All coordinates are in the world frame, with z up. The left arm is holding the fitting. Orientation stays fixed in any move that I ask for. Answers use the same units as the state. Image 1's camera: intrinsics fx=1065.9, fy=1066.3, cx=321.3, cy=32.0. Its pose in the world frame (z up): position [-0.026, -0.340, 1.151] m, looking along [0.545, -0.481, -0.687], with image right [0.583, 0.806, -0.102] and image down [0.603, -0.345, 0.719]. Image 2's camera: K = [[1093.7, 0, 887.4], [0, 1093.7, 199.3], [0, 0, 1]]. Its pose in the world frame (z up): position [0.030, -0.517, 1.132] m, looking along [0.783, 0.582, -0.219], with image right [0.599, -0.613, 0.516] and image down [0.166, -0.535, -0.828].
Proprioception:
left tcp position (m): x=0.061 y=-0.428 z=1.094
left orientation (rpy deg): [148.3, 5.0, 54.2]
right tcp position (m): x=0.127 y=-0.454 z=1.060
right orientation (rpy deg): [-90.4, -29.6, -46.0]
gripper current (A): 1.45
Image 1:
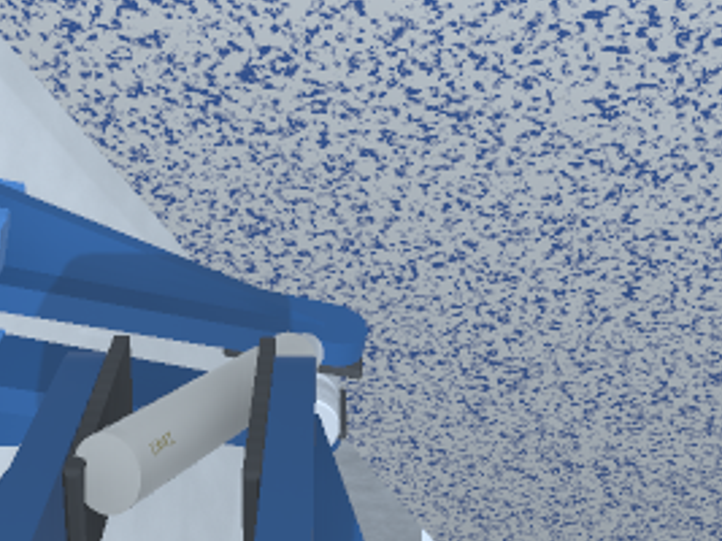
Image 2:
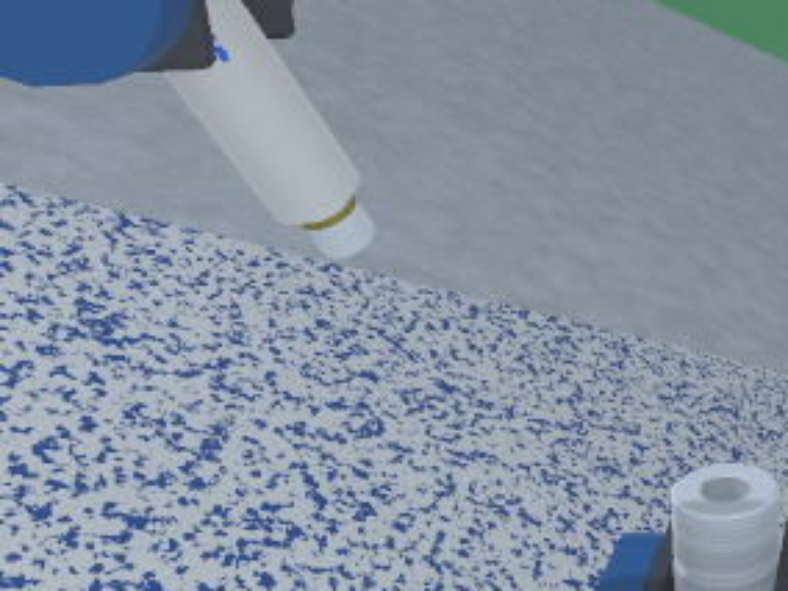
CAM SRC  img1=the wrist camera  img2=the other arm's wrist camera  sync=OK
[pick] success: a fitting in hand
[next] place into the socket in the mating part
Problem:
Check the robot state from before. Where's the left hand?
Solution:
x=0.061 y=-0.428 z=1.094

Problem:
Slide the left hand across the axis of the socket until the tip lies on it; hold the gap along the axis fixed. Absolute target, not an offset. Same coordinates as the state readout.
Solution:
x=0.086 y=-0.445 z=1.111
